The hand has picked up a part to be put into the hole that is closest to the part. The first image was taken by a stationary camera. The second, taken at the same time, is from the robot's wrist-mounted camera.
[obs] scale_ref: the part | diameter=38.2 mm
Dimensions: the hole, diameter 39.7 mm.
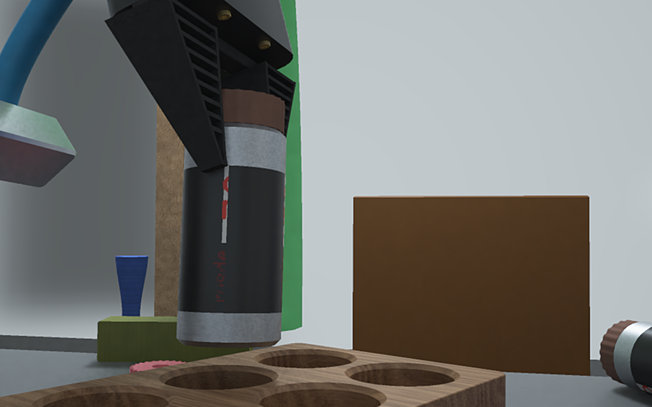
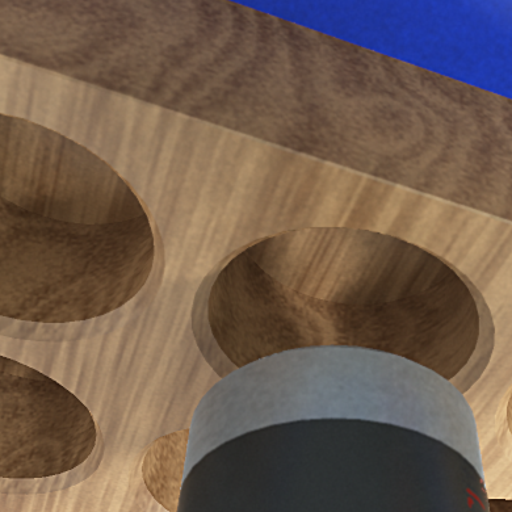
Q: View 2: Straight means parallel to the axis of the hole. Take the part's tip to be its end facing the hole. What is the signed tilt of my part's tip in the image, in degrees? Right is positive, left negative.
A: -5°
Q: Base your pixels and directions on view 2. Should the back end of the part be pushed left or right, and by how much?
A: Left, 5°
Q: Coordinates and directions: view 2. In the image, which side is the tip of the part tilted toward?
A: Left
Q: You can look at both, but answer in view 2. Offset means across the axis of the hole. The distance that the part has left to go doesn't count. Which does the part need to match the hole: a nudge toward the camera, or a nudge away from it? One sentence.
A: It needs a nudge toward the camera.
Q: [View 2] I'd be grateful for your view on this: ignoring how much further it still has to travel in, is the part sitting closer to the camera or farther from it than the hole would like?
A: farther
